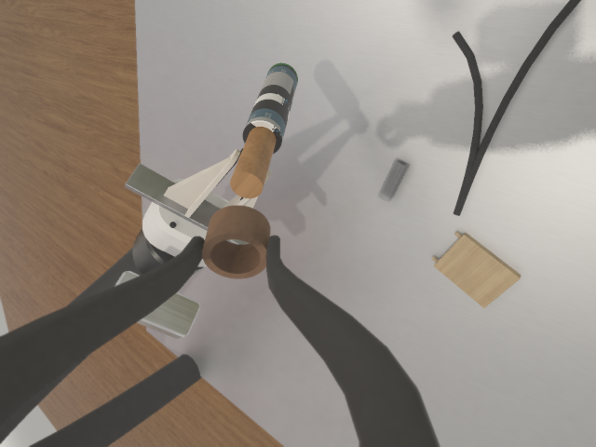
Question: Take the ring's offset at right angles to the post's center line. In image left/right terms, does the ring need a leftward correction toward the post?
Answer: Yes
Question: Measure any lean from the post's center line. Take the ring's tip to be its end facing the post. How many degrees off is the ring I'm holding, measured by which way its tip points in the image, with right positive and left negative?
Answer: -6°
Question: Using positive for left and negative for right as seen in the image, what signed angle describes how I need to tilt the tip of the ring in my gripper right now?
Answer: -6°
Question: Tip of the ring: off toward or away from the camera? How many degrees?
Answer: Away, 4°
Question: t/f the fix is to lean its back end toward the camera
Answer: false
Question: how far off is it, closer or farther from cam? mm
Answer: closer, 19.8 mm
